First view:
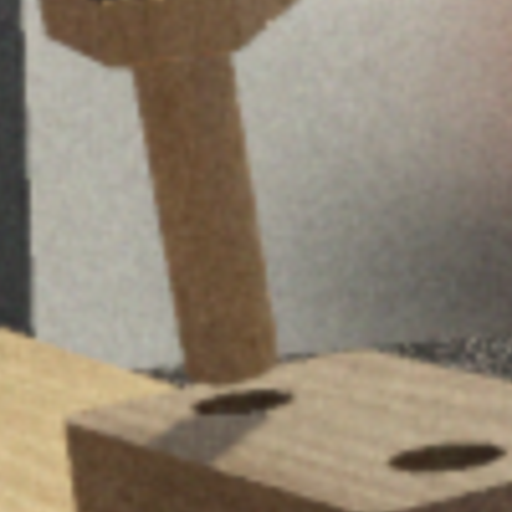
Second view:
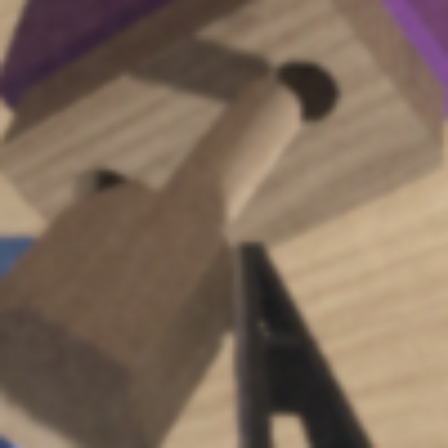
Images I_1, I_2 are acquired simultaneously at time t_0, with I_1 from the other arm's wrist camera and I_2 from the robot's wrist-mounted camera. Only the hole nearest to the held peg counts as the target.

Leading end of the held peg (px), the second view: (268, 109)
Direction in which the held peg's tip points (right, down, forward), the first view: [0.16, 0.86, 0.49]
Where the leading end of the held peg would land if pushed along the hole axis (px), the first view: (237, 411)
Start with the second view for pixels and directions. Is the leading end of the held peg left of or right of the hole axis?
Left
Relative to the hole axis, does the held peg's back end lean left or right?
Left
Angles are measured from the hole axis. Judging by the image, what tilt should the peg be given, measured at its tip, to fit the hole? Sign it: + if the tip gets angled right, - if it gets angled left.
-15.3°
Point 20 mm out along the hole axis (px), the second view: (285, 181)
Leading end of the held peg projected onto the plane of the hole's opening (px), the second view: (272, 89)
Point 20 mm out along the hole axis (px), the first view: (220, 196)
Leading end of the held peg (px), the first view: (232, 362)
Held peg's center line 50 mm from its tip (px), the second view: (84, 352)
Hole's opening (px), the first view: (242, 402)
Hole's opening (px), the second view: (301, 92)
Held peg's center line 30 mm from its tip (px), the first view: (182, 66)
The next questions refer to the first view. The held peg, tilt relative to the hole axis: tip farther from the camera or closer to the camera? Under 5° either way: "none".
Farther
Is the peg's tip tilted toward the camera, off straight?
No.
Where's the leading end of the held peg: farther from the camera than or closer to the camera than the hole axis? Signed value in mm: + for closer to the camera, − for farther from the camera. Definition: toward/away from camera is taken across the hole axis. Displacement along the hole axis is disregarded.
3.8
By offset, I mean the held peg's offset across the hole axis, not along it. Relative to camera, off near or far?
Near
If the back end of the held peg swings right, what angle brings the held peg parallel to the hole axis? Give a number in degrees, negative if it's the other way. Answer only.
2.9
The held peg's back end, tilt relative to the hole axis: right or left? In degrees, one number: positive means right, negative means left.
-2.9
